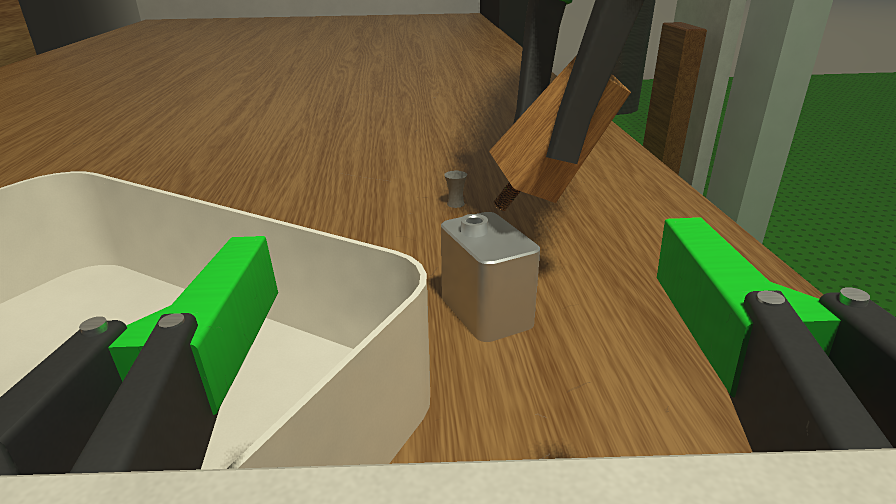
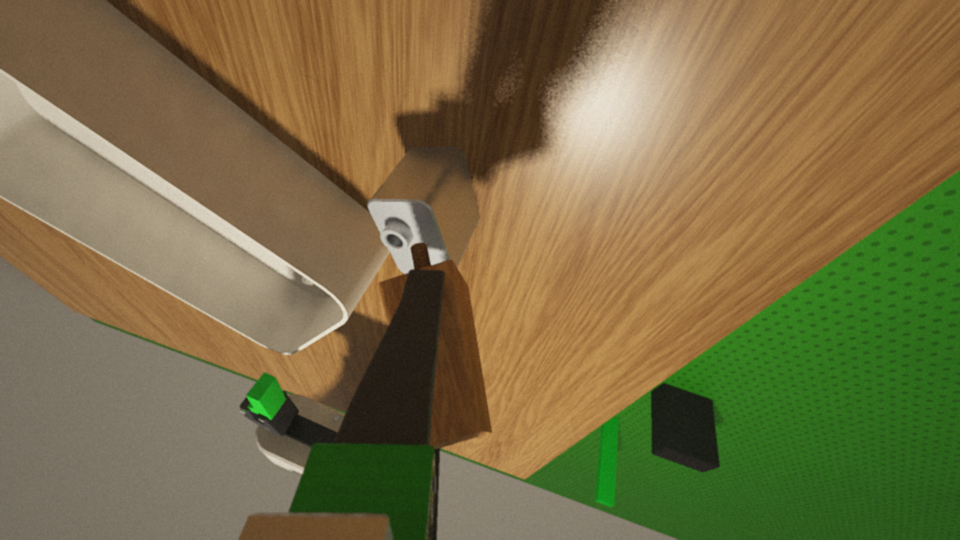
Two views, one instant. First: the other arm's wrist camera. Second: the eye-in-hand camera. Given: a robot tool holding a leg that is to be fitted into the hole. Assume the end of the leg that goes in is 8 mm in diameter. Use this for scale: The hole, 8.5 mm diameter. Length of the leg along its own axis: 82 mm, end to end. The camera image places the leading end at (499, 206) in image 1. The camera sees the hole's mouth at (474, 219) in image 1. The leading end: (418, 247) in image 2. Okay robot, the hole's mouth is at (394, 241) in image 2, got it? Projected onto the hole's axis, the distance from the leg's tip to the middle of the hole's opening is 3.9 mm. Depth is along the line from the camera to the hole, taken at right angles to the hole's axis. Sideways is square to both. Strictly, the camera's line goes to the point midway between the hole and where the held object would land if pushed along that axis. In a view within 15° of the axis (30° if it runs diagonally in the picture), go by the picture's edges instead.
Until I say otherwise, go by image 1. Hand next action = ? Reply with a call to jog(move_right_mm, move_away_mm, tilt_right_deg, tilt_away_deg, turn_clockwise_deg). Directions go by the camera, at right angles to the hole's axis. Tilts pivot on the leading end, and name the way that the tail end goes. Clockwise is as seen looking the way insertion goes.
jog(-12.7, -8.8, -33, 3, 0)
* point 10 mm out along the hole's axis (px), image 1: (474, 201)
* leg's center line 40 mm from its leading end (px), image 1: (547, 145)
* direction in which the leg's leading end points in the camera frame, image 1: [-0.54, 0.69, 0.48]
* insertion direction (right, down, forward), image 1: [0.01, 0.88, 0.48]
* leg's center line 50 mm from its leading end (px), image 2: (440, 353)
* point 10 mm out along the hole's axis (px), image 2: (384, 256)
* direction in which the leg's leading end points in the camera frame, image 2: [-0.24, -0.86, 0.46]
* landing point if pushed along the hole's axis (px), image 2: (422, 241)
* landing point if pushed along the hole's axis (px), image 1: (499, 212)
